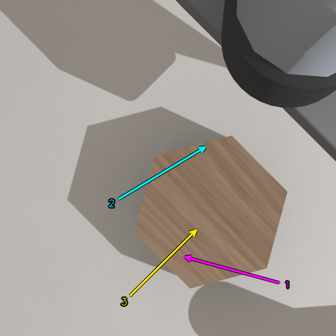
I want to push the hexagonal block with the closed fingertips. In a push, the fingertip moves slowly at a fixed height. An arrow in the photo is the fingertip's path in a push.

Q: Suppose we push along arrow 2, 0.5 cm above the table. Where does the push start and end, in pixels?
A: From (119, 198) to (204, 147)

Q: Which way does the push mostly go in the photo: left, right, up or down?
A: right

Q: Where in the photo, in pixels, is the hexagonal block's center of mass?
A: (210, 210)

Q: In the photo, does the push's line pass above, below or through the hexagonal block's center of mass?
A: Above it

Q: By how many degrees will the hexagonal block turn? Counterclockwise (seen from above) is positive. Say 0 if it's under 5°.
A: -35
